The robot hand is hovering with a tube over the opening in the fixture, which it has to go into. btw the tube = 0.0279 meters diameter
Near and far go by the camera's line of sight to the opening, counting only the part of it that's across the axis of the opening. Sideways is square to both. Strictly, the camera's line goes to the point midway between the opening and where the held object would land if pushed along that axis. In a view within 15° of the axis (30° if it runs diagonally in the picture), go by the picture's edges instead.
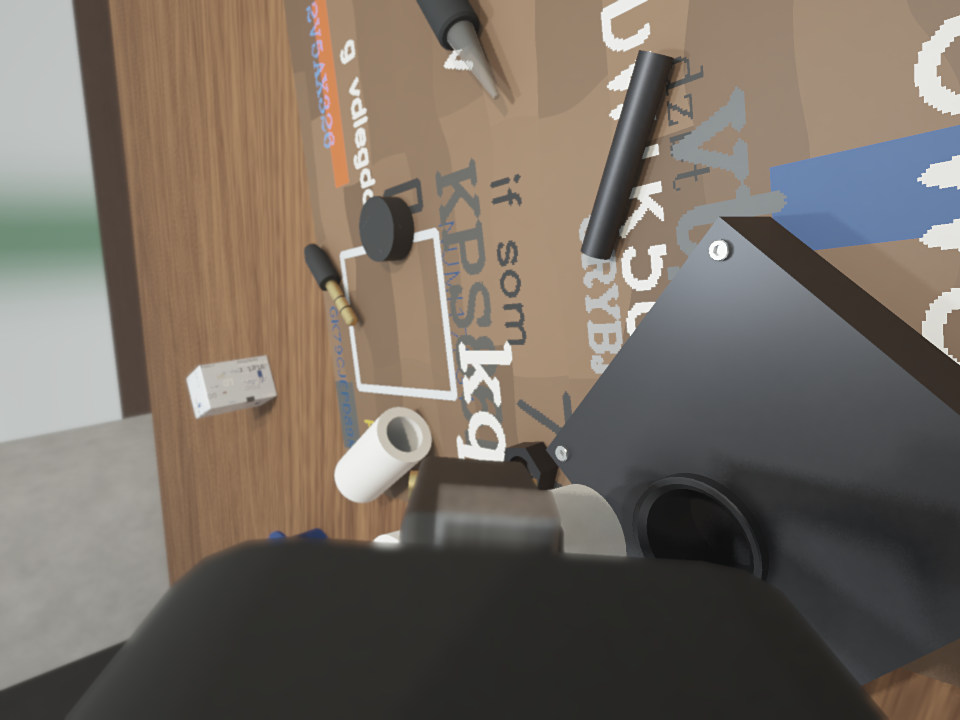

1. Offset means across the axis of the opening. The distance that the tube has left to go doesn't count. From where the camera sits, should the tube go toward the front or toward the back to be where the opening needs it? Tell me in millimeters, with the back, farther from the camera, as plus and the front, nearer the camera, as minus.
-13.9 mm

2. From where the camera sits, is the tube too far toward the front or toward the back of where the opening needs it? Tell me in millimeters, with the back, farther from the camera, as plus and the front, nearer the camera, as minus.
+13.9 mm

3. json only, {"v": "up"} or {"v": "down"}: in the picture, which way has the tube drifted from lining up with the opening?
{"v": "up"}

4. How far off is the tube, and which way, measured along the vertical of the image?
15.0 mm toward the top

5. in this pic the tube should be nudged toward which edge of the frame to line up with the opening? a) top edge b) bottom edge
b

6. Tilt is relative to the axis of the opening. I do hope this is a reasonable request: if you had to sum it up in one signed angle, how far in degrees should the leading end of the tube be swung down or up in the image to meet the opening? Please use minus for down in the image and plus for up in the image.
+6°

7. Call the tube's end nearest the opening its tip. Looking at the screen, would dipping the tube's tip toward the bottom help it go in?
No
